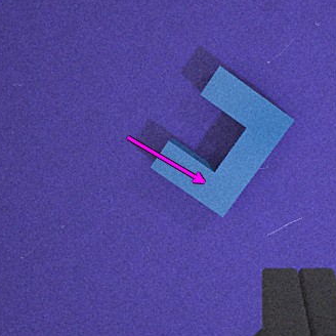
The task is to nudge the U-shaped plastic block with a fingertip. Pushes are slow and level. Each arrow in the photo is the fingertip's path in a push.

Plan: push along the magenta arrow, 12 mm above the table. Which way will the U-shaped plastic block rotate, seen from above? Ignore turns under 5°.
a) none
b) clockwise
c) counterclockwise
c
